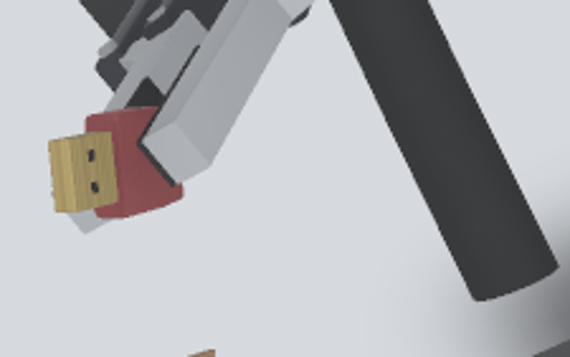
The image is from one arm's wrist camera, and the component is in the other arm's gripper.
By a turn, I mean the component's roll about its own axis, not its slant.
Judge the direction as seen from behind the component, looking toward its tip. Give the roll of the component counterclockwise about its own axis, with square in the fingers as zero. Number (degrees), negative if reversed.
23

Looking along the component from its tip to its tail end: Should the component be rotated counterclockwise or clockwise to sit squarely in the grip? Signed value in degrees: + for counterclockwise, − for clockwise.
23
